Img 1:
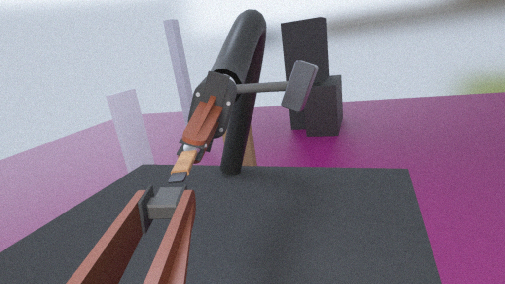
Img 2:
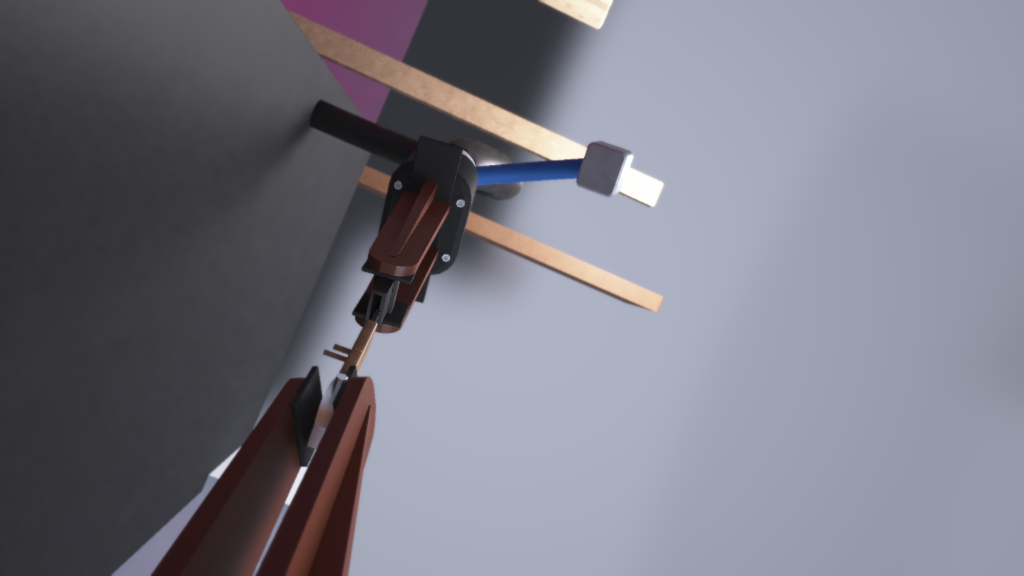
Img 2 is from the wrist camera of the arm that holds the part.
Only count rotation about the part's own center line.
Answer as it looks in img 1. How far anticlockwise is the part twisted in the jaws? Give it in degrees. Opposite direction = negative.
23

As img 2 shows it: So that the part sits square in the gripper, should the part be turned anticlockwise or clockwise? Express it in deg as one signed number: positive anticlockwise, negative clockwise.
23
